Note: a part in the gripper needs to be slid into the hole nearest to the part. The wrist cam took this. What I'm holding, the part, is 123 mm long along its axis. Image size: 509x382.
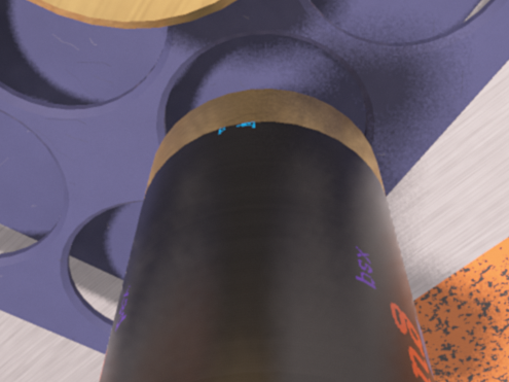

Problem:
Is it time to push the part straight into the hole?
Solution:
Yes. It's lined up and straight, so guide it straight in.
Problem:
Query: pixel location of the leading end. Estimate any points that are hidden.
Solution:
[264, 187]
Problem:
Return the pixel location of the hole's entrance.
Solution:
[265, 132]
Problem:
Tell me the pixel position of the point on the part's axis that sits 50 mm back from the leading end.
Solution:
[265, 325]
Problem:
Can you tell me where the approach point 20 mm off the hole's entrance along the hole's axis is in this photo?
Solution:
[265, 168]
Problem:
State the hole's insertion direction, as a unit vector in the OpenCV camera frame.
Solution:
[0.00, -0.51, 0.86]
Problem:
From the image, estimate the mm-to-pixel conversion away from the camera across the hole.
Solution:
2.9
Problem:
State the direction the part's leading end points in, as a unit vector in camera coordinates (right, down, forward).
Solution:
[-0.01, -0.51, 0.86]
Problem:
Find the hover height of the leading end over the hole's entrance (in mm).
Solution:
29.8 mm
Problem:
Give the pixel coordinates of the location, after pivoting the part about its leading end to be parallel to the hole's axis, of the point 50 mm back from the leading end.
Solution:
[264, 325]
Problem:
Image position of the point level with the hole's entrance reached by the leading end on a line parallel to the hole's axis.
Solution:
[265, 131]
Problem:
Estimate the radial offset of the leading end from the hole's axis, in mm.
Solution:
0.5 mm
